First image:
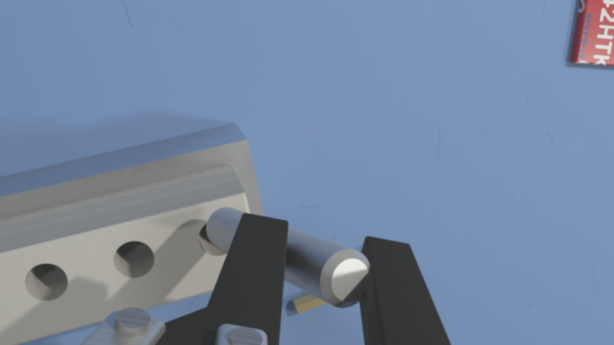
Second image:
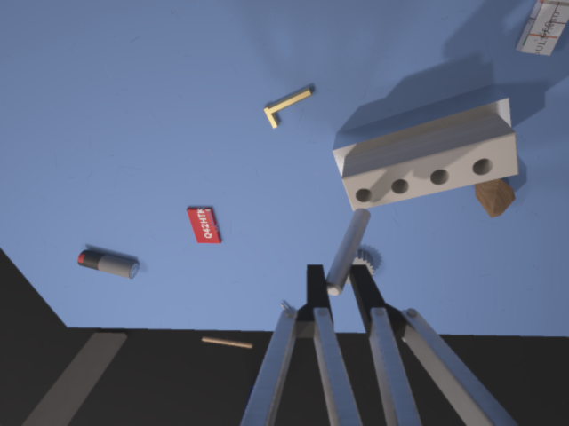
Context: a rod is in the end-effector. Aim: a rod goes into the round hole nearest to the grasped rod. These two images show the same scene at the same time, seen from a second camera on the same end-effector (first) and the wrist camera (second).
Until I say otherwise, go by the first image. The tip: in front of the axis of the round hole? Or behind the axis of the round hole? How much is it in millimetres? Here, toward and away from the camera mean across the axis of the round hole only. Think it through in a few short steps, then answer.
The first image: tip at [223, 226], round hole at [218, 237]
The second image: tip at [363, 212], round hole at [363, 195]
Let g be the gap along the axis, d the offset away from the first image's camera, and s the offset to the right in the first image
s ≈ 2.5 mm
In the first image it looks -2.5 mm out along the axis: 0.34 g + 0.94 d - 0.02 s = -2.5
In the second image it looks 11.6 mm out along the axis: 0.5 g - 0.81 d + 0.29 s = 11.6
Solving: g = 11.1 mm, d = -6.6 mm
=> In front, 6.6 mm
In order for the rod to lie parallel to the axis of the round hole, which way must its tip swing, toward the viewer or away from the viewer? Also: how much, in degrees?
Toward, 4°
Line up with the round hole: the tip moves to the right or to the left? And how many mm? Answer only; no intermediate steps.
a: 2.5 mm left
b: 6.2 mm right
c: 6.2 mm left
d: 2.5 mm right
a
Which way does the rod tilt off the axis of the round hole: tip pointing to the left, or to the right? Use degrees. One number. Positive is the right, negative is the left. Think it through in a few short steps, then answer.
Tip at [223, 226]
50 mm back along its center line: [309, 262]
If it were straight, that would be at [249, 304]
The difference has a component of 70.0 px to the right
At about 5.0 px/mm, that's 70.0 / 5.0 = 14.0 mm
Its rear end leans asin(14.0 / 50) = 16° that way, so its tip points to the left
=> -16
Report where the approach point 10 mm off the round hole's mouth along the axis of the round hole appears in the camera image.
[221, 249]
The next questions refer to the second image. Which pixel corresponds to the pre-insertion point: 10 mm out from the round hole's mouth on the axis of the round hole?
[363, 203]
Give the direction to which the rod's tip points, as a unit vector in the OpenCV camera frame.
[0.41, -0.66, 0.63]
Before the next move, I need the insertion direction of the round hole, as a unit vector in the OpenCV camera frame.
[0.20, -0.56, 0.81]
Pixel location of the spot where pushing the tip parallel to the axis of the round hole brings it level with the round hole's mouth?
[363, 204]
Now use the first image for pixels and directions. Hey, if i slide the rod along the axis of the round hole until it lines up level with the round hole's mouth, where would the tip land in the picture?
[220, 214]
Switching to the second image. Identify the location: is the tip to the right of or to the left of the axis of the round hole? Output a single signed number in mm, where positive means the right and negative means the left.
-0.1
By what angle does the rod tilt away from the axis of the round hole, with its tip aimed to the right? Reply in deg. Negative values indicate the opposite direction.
14
